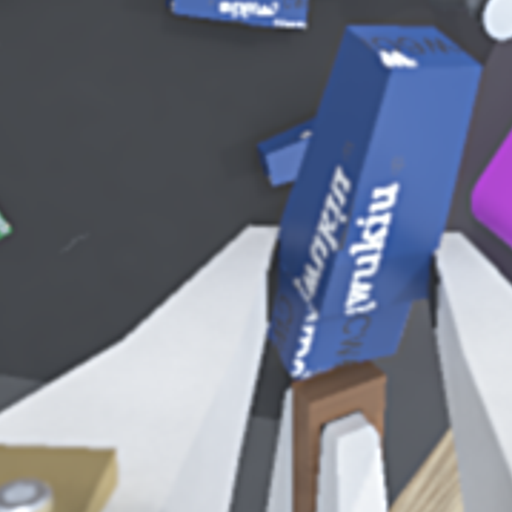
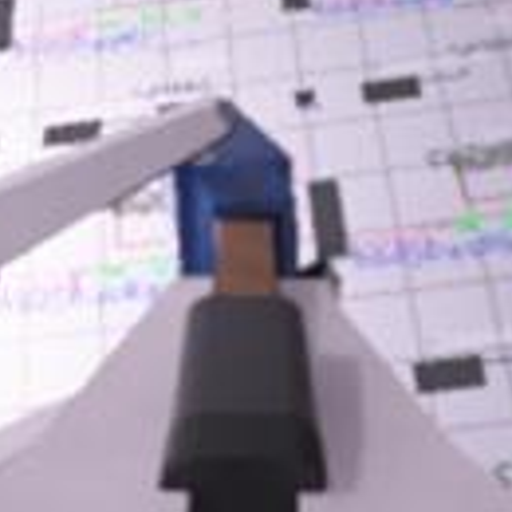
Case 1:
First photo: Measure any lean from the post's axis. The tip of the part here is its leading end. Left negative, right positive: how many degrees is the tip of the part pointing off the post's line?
-11°
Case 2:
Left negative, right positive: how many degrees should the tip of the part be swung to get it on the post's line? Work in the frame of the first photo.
11°
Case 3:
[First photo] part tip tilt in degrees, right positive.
-11
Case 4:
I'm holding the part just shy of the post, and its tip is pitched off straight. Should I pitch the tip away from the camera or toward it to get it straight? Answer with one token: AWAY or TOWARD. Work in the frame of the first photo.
TOWARD
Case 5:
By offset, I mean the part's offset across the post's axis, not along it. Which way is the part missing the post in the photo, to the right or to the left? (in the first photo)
It's missing it to the left.
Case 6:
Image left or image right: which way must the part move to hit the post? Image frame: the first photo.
Image right
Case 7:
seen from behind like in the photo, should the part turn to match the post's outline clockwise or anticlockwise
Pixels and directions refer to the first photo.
anticlockwise
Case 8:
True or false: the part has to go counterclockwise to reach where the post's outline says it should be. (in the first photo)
True.
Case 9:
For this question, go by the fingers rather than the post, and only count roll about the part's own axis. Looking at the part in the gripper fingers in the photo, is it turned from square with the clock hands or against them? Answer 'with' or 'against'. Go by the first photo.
against
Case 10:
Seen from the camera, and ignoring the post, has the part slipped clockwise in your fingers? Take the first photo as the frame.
No
